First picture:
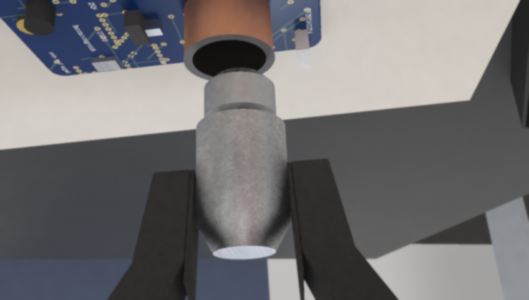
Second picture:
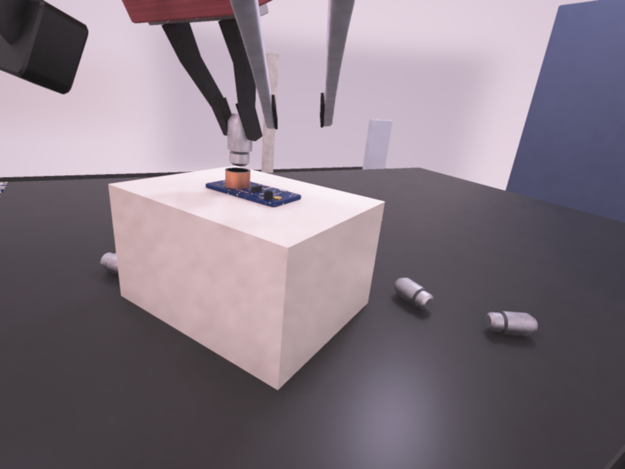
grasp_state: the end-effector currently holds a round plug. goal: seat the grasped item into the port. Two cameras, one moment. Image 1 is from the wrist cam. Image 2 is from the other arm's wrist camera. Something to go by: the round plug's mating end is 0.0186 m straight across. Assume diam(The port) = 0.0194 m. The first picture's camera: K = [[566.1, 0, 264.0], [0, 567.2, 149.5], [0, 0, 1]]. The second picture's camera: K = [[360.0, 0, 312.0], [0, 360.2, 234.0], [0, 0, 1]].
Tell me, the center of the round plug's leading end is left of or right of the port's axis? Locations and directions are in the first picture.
right
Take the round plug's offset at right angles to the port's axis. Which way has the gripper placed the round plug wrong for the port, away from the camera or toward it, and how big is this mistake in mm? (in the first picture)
Away from the camera, 3.3 mm.
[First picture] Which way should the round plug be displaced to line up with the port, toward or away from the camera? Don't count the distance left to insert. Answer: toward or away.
toward
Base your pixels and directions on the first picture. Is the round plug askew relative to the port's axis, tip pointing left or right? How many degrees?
right, 1°
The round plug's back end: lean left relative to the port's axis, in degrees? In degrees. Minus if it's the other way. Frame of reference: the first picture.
1
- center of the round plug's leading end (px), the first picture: (239, 80)
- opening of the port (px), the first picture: (229, 60)
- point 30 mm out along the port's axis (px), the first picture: (234, 167)
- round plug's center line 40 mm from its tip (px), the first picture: (243, 228)
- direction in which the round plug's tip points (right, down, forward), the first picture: [-0.04, -0.93, 0.37]
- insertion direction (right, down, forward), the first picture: [-0.06, -0.93, 0.37]
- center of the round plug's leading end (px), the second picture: (239, 164)
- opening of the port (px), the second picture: (237, 170)
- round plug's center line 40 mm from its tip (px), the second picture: (240, 120)
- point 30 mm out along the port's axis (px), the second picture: (238, 137)
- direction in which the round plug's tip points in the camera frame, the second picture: [-0.10, 0.92, 0.37]
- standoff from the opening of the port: 4.2 mm
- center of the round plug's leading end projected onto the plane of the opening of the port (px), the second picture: (239, 169)
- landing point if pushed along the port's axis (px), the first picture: (238, 66)
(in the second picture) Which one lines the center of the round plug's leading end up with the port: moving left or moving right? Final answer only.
left
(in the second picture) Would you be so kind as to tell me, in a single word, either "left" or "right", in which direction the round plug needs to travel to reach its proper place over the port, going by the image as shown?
left
